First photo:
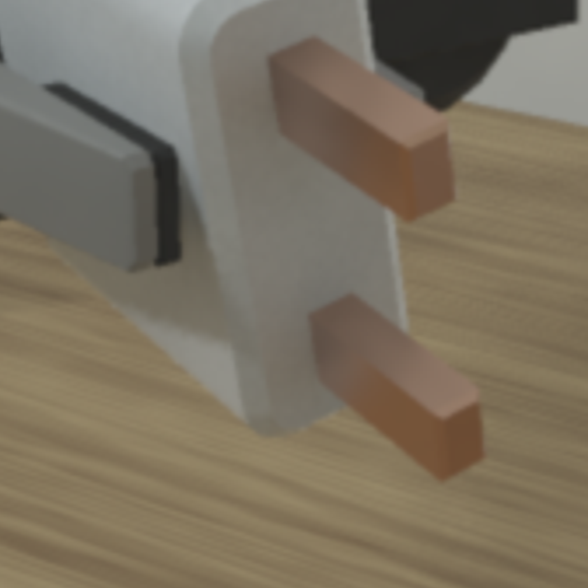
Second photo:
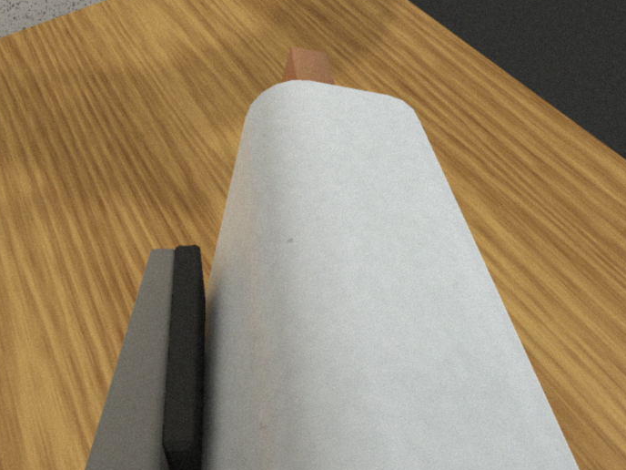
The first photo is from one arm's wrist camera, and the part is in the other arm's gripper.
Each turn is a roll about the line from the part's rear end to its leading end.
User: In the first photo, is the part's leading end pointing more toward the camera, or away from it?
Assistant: Toward
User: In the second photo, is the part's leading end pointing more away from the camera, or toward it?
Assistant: Away
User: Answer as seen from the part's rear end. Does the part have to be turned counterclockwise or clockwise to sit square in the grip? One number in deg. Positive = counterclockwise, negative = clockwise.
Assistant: +12
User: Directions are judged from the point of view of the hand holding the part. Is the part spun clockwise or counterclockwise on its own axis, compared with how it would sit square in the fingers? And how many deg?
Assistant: Clockwise, 12°
